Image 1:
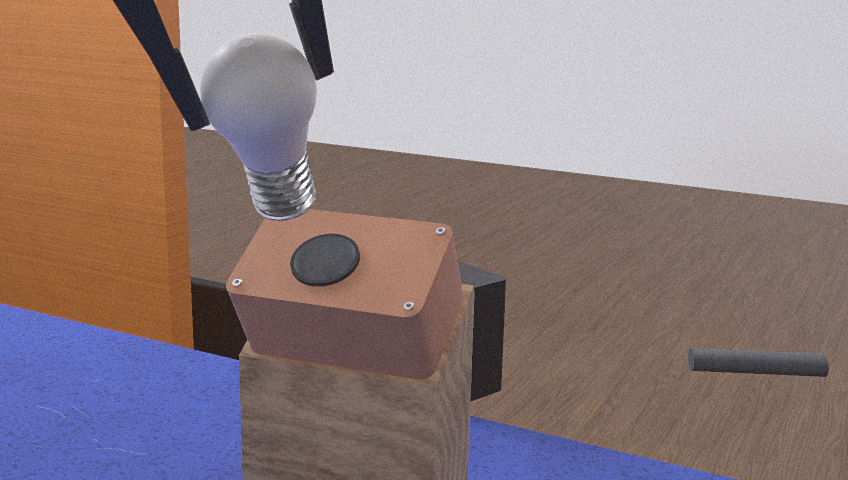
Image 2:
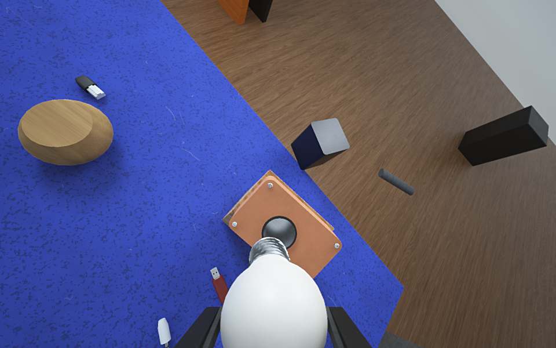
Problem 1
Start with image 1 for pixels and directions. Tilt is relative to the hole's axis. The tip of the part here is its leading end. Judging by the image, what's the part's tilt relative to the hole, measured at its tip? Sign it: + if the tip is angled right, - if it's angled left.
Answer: -3°

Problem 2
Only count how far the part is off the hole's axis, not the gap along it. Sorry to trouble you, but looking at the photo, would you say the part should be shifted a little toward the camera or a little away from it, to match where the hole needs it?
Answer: away

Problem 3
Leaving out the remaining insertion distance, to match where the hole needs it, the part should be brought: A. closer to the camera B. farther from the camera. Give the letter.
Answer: B

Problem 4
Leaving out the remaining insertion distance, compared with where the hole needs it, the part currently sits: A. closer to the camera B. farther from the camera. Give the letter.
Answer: A

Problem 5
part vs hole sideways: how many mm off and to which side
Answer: 8.6 mm, left

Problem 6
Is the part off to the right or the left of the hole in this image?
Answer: The left
